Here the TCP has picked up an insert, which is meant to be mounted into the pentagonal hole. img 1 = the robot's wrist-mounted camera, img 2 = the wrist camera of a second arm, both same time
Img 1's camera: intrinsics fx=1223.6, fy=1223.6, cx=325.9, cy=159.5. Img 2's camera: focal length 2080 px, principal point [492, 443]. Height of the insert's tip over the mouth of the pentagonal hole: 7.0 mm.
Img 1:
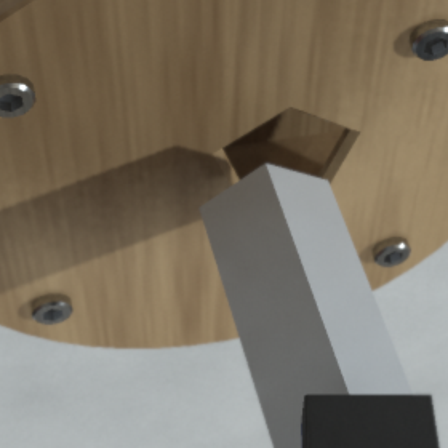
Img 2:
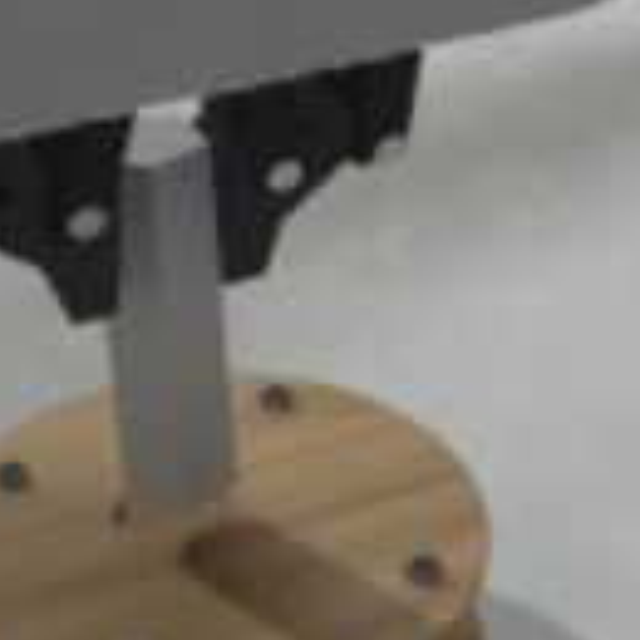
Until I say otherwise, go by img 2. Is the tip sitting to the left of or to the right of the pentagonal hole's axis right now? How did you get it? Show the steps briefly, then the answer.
Tip at [180, 481], pentagonal hole at [173, 502]
Gap along the axis ≈ 7.0 mm
Pushed straight in, it lands at [183, 520]
Its miss has a component of 8.4 px to the right
Scale that way ≈ 7.07 px/mm
Offset = 8.4 / 7.07 = 1.2 mm
Answer: right
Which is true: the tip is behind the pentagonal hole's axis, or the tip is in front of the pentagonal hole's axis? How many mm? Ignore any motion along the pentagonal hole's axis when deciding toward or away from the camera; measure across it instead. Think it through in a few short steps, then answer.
Img 2: tip at [180, 481], pentagonal hole at [173, 502]
Img 1: tip at [263, 206], pentagonal hole at [286, 158]
Let g be the gap along the axis, d the offset away from img 2's camera, and s the offset to the right in img 2
s ≈ 1.2 mm
In img 2 it looks 3.0 mm out along the axis: 0.79 g + 0.61 d = 3.0
In img 1 it looks -4.2 mm across the axis (right is positive): 0.83 d - 0.56 s = -4.2
Solving: g = 7.1 mm, d = -4.3 mm
Answer: 4.3 mm in front
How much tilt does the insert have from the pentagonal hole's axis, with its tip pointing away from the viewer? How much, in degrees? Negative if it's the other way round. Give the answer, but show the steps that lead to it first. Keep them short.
Tip at [180, 481]
50 mm back along its center line: [146, 156]
If it were straight, that would be at [161, 165]
The difference has a component of 10.6 px away from the viewer
At about 3.79 px/mm, that's 10.6 / 3.79 = 2.8 mm
Its back end leans asin(2.8 / 50) = 3° that way, so its tip points toward the viewer
Answer: -3
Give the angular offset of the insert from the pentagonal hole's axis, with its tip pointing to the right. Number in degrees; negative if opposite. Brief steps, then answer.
Tip at [180, 481]
50 mm back along its center line: [146, 156]
If it were straight, that would be at [161, 165]
The difference has a component of 13.8 px to the left
At about 7.99 px/mm, that's 13.8 / 7.99 = 1.7 mm
Its back end leans asin(1.7 / 50) = 2° that way, so its tip points to the right
Answer: 2
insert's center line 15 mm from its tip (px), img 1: [300, 311]
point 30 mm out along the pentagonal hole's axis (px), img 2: [162, 327]
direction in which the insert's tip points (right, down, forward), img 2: [0.00, 0.84, 0.55]
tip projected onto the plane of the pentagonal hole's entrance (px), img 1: [251, 161]
